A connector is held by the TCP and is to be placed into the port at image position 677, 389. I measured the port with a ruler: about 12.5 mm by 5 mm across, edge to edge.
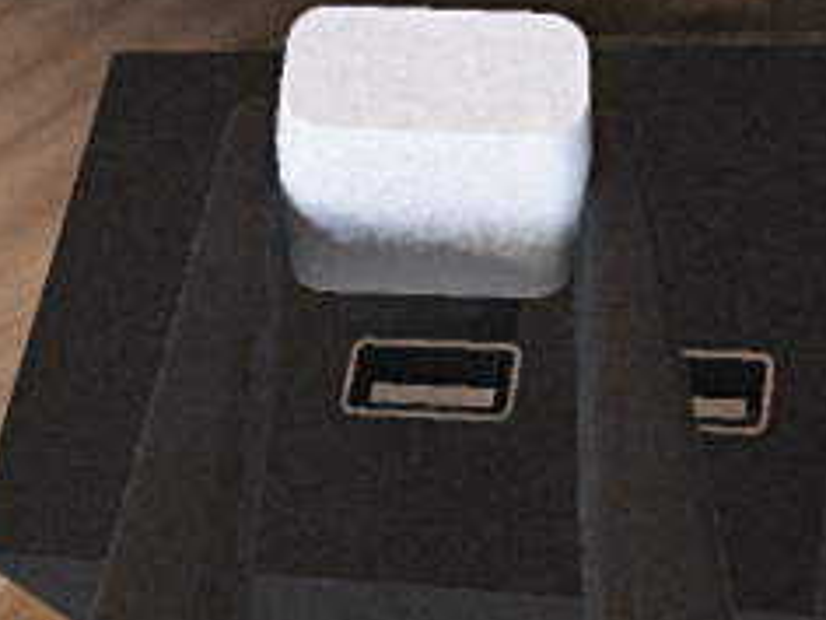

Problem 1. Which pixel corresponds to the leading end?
(428, 309)

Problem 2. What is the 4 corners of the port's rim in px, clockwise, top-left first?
(598, 352), (768, 359), (760, 428), (587, 420)

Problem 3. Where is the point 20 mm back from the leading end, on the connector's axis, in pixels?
(433, 184)

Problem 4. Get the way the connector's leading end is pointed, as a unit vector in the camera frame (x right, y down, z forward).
[-0.05, 0.53, 0.84]

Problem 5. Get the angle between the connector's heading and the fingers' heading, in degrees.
69.3

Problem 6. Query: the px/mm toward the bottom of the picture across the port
13.4

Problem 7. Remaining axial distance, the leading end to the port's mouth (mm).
12.5 mm

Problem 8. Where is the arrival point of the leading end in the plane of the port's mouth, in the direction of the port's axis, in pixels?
(487, 381)

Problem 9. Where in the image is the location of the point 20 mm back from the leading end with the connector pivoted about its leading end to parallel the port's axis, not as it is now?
(317, 175)

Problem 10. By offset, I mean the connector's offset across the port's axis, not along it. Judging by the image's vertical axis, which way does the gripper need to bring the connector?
Down

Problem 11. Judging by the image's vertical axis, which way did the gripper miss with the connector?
Up

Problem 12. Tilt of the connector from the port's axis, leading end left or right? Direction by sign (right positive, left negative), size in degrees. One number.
-20.8

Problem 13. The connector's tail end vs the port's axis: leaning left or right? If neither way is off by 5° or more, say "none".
Right

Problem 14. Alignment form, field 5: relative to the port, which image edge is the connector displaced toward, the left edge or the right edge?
Left edge

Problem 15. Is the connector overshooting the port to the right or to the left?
left

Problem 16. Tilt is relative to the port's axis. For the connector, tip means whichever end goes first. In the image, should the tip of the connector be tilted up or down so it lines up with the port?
down

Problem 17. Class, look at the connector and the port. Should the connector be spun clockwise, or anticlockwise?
clockwise

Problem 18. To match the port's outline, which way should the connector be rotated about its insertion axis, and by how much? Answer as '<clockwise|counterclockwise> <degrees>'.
clockwise 9.0
